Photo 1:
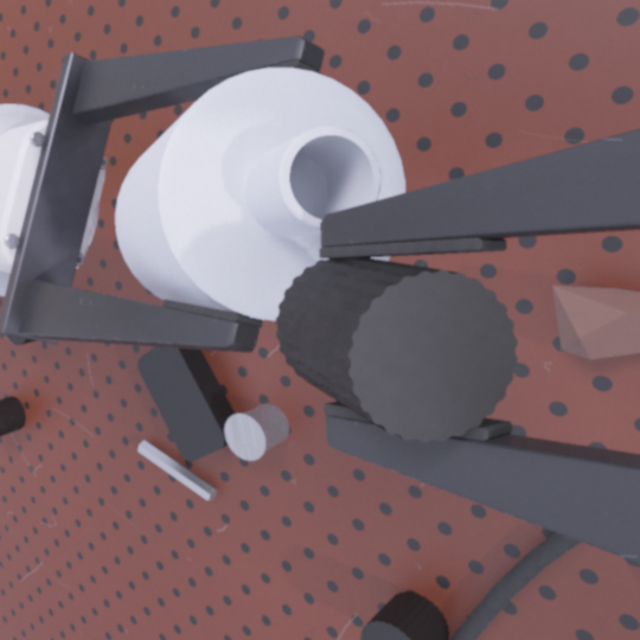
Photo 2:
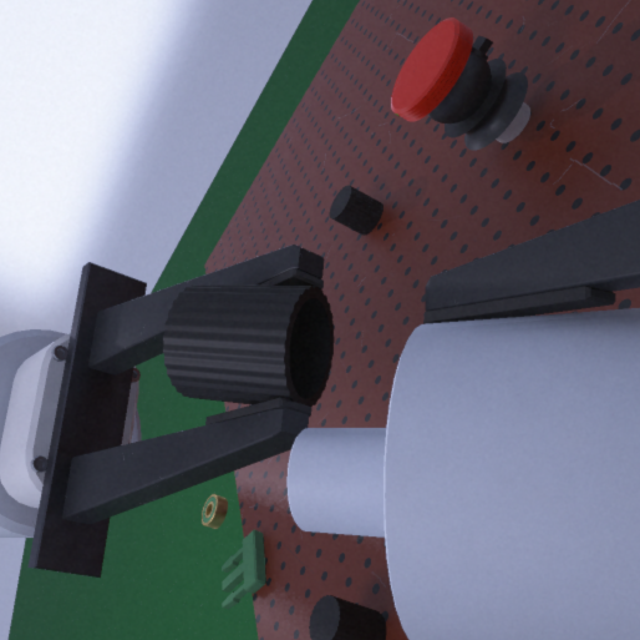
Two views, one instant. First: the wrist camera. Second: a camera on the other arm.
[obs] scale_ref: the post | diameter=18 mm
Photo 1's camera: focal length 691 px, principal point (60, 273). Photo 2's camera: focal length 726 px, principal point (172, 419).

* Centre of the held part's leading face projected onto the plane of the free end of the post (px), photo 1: (337, 322)
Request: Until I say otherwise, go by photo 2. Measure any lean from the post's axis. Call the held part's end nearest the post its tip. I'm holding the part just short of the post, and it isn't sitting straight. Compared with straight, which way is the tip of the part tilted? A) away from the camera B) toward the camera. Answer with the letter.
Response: B
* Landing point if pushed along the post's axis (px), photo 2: (319, 348)
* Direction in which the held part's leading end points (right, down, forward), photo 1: [-0.06, -0.10, 0.99]
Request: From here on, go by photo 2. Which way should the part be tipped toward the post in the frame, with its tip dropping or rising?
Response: rising
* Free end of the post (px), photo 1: (331, 177)
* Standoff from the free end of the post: 1.7 mm
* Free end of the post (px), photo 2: (306, 479)
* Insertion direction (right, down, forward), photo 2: [0.85, -0.01, -0.53]
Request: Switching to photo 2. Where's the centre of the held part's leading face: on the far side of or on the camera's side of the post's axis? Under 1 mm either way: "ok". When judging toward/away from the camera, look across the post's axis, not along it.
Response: Far side
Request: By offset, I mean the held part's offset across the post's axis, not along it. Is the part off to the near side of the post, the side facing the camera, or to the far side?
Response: far
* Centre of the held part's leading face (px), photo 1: (342, 323)
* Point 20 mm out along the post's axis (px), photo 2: (207, 475)
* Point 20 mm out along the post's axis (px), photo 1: (396, 156)
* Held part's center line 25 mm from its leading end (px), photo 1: (431, 356)
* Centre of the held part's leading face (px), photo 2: (310, 348)
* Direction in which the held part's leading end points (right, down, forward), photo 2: [0.83, 0.11, -0.55]
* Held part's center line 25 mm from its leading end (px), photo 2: (196, 341)
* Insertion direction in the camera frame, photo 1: [-0.07, 0.02, 1.00]
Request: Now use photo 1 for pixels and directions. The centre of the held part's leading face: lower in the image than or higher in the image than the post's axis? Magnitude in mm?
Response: Lower, 24.5 mm
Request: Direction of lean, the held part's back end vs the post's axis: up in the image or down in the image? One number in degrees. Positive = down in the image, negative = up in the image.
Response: +7
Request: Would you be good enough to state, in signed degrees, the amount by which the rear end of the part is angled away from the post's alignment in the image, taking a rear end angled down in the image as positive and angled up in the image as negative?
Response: +7°
